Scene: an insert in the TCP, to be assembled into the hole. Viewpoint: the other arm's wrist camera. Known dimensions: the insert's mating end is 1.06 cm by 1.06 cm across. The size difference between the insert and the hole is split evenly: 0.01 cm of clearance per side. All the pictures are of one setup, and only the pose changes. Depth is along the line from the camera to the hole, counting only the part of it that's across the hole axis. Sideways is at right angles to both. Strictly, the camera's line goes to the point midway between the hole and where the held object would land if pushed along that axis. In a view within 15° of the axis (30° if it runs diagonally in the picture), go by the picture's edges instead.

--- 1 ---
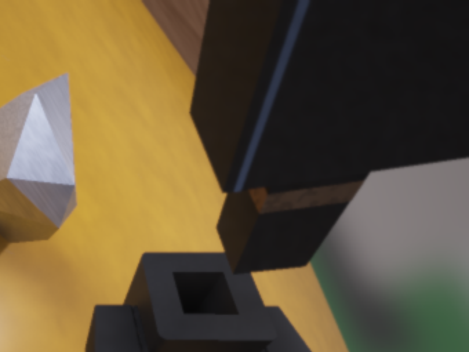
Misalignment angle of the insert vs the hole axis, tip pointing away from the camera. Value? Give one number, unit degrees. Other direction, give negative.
+7.8
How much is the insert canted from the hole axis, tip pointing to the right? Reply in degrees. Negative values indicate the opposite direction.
+8.3
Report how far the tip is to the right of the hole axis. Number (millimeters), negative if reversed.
+3
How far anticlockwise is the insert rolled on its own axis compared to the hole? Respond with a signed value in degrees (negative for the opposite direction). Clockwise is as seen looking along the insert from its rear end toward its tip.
-0.4
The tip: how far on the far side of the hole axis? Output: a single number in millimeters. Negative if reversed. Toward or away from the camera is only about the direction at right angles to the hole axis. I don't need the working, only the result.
0

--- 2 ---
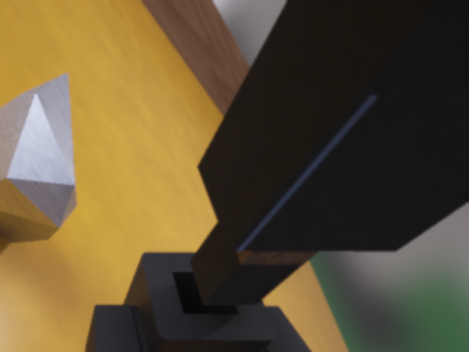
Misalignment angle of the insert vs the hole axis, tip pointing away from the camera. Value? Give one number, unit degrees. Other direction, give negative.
+1.9
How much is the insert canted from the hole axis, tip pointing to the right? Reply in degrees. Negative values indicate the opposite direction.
-5.0
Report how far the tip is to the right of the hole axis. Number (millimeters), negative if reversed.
+2
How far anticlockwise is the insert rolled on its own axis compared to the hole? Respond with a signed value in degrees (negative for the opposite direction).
+2.7
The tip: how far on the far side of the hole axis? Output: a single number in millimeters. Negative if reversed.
+2

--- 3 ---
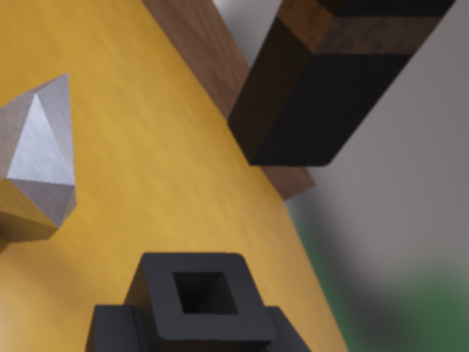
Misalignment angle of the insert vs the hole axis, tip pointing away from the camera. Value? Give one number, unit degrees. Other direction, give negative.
0.0
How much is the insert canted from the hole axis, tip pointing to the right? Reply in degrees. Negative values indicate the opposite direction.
0.0
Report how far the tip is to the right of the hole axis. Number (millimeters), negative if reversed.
-3
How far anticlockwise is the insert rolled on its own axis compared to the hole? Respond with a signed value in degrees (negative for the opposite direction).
+0.5
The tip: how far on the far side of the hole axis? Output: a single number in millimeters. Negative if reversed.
+2

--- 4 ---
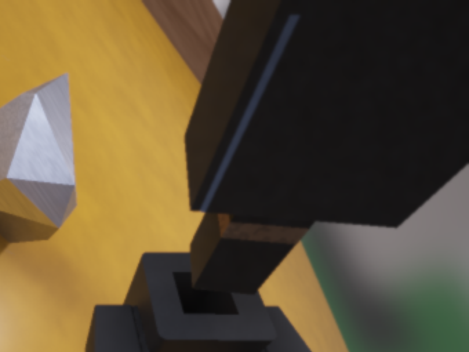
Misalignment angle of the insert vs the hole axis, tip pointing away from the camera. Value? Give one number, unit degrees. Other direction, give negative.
+2.7
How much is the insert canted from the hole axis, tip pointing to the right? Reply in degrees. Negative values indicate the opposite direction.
+1.3
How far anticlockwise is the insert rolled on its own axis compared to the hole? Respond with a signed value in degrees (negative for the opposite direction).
-9.5
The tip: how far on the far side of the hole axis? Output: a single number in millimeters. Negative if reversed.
0

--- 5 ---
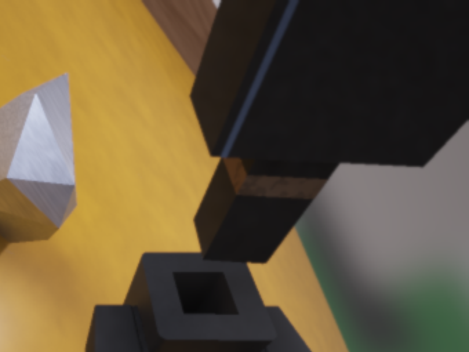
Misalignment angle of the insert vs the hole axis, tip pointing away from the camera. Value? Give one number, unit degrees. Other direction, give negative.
-2.0
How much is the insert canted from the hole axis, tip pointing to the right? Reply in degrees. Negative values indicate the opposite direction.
+2.4
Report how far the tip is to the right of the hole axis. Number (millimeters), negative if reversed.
-2
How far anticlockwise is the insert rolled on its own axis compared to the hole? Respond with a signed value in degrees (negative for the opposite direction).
-5.7
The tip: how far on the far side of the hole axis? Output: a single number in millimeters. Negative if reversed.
+2

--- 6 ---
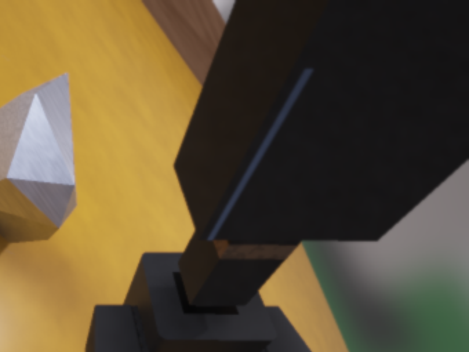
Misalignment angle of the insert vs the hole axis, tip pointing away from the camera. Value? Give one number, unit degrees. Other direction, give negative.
0.0
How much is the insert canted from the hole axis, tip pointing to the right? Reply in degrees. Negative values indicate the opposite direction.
0.0
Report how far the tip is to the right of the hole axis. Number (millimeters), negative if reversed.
0
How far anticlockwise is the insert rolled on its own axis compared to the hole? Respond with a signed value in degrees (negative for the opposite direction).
0.0
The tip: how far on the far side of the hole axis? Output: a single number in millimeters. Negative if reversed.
0

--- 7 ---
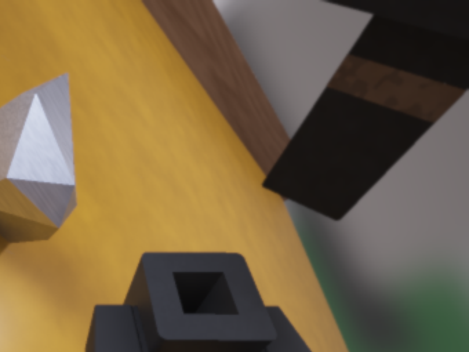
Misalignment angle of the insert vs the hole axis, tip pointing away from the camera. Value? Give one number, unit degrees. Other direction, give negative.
+0.8
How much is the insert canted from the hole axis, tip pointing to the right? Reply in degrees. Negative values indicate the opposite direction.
-1.1
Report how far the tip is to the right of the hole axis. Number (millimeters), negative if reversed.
+4
